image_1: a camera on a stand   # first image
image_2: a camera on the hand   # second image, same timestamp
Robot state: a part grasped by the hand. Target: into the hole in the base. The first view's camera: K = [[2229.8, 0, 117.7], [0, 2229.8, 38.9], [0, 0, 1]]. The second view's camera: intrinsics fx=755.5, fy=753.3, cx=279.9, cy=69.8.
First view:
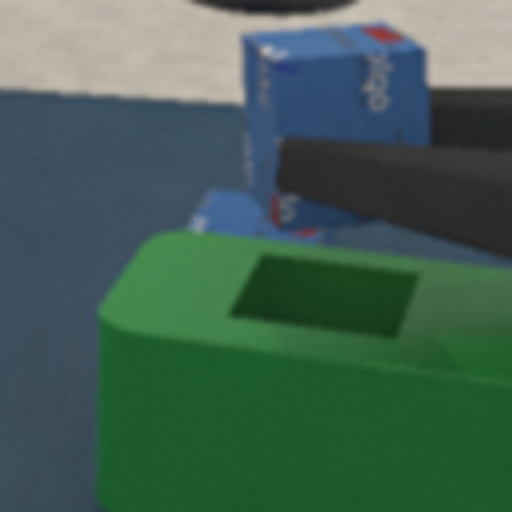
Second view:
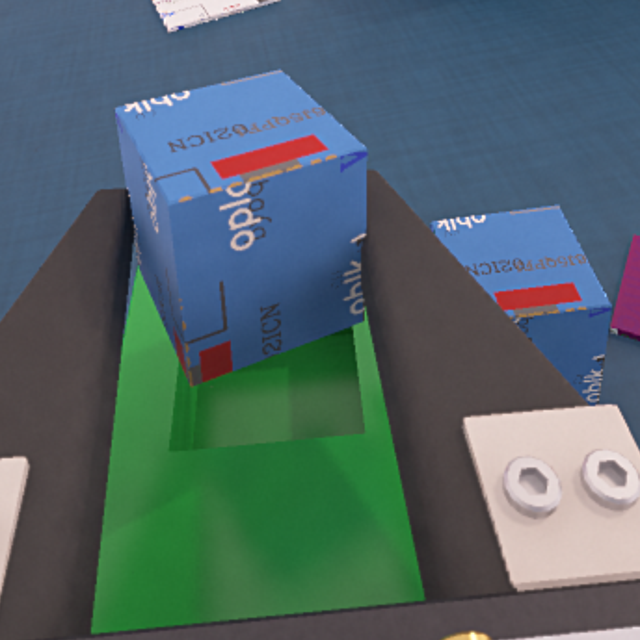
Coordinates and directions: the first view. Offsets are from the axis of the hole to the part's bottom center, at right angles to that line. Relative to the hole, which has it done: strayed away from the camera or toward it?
toward
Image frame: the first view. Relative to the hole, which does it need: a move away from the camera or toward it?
away
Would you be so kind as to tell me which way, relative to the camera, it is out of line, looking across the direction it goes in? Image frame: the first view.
Toward the camera
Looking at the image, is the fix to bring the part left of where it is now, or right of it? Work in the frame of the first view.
The fix is to bring it left.
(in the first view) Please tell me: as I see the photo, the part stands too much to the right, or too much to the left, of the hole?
Too much to the right
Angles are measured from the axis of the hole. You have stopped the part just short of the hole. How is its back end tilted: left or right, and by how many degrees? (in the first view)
Left, 5°
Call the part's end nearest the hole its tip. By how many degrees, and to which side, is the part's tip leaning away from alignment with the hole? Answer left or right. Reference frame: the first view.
5 degrees, right
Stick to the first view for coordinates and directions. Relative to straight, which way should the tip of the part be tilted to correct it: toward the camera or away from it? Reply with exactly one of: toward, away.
away
